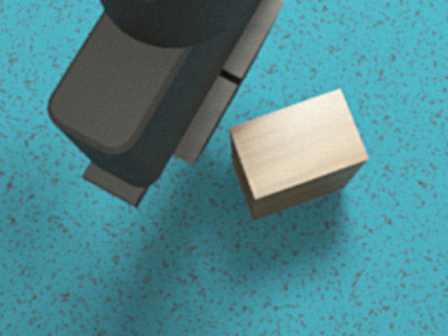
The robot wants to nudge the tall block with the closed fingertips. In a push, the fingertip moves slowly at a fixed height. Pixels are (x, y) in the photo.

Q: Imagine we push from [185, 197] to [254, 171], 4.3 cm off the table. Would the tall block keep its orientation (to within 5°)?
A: Yes
